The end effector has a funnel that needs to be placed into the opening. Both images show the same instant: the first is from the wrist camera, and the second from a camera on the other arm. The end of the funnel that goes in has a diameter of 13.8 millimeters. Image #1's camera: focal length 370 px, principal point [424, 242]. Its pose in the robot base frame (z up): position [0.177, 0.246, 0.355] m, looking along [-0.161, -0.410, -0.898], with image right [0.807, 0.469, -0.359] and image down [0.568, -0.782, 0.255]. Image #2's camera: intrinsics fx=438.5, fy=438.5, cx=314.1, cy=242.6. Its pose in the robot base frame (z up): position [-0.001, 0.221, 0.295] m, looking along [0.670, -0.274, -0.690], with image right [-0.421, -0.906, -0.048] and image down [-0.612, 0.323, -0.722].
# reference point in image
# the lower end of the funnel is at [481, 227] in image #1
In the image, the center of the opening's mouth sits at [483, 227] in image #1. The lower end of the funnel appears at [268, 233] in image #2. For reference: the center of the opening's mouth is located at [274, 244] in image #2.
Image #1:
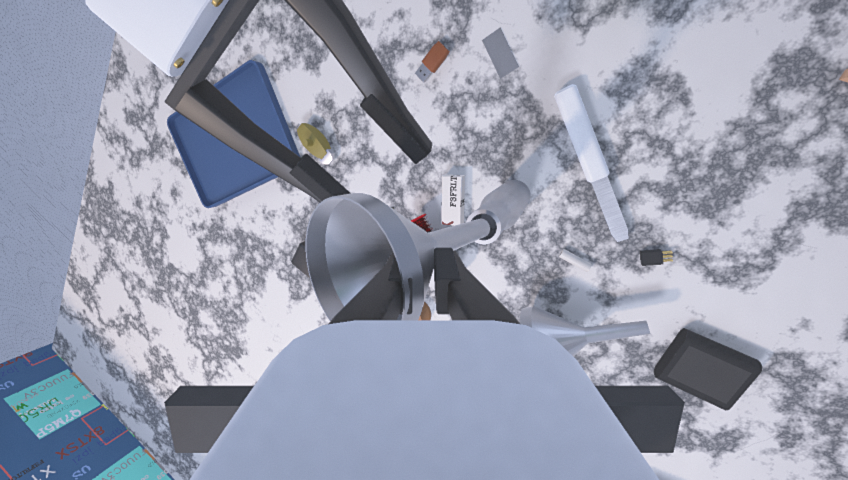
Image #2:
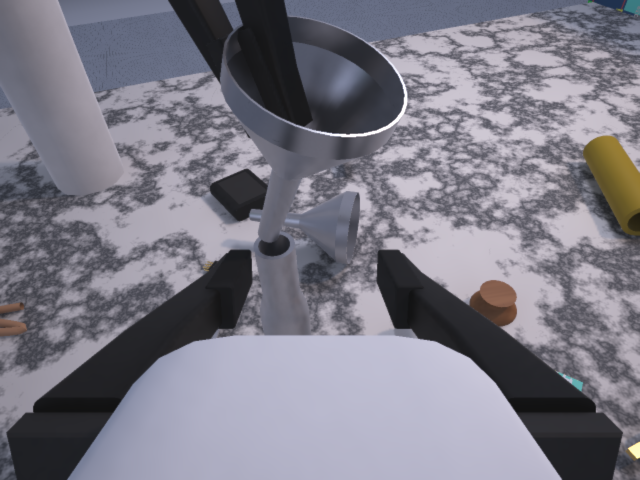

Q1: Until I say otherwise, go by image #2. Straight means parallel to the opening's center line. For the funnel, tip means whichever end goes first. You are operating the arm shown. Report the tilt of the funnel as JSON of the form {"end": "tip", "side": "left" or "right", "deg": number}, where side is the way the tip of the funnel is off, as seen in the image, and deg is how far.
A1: {"end": "tip", "side": "left", "deg": 16}
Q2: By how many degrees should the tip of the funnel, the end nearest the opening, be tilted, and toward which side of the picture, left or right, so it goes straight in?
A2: 16° to the right
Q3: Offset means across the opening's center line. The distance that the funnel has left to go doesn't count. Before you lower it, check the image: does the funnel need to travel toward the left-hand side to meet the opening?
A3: No
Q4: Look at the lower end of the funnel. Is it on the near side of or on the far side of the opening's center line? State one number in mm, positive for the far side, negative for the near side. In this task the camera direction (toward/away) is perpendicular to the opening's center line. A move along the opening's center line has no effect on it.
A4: -0.4
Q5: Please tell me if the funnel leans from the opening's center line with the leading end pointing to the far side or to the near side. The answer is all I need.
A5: Far side
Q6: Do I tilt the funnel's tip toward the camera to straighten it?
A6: Yes.
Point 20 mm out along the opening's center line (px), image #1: [475, 234]
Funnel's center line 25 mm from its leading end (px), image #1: [456, 236]
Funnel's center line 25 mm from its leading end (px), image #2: [277, 203]
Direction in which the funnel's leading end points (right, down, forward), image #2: [-0.26, 0.56, 0.79]
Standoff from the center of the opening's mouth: 8.9 mm
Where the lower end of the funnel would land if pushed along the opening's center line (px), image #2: [270, 245]
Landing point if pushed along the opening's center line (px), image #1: [485, 224]
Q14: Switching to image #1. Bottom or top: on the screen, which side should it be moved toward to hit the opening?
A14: bottom
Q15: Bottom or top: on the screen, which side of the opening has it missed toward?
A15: top
